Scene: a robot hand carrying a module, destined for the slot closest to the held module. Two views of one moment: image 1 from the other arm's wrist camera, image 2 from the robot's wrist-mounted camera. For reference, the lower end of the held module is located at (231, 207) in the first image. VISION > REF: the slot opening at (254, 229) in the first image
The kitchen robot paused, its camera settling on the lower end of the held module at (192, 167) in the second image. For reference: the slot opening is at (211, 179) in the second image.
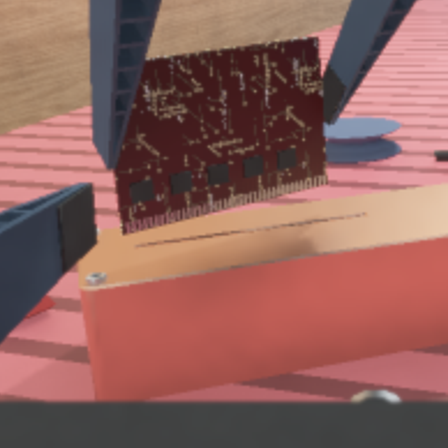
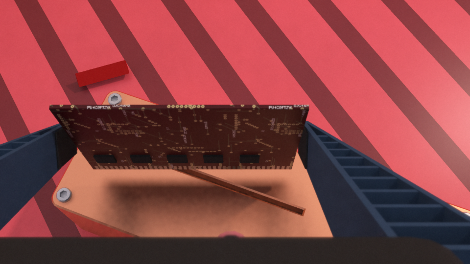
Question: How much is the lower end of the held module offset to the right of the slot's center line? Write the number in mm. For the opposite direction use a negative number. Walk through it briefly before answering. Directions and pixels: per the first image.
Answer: Lower end at (231, 207), slot at (254, 229)
Gap along the axis ≈ 9.4 mm
Pushed straight in, it lands at (234, 233)
Its miss has a component of 20.7 px to the left
Scale that way ≈ 2.85 px/mm
Offset = 20.7 / 2.85 = 7.3 mm
Answer: -7.3
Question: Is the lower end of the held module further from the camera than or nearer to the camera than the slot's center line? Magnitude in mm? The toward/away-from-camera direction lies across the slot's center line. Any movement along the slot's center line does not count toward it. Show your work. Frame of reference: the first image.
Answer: The first image: lower end at (231, 207), slot at (254, 229)
The second image: lower end at (192, 167), slot at (211, 179)
Let g be the gap along the axis, d the offset away from the first image's camera, and s the offset to the right in the first image
s ≈ -7.2 mm
In the first image it looks 8.3 mm out along the axis: 0.95 g + 0.31 d = 8.3
In the second image it looks 5.7 mm out along the axis: 0.33 g + 0.75 d - 0.58 s = 5.7
Solving: g = 9.4 mm, d = -2.1 mm
Answer: Nearer, 2.1 mm
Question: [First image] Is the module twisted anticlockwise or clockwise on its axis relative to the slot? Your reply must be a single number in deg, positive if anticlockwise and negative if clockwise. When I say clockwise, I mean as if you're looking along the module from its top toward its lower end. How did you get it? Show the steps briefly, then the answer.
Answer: Across its lower end, its midline runs from (127, 233) to (322, 185)
Matched to the slot, that would run from (117, 223) to (339, 193)
So it's rolled about 20° anticlockwise
Answer: 20
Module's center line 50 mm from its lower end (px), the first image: (218, 65)
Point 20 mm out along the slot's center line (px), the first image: (250, 175)
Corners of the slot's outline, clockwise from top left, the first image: (139, 244), (360, 213), (362, 215), (140, 246)
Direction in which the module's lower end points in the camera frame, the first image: [0.04, 0.96, 0.29]
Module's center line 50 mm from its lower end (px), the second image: (180, 114)
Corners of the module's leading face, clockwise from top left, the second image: (98, 166), (286, 166), (286, 169), (98, 169)
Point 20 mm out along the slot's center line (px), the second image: (209, 162)
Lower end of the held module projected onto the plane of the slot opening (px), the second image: (194, 175)
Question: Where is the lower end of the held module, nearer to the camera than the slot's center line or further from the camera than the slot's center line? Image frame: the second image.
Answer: Further
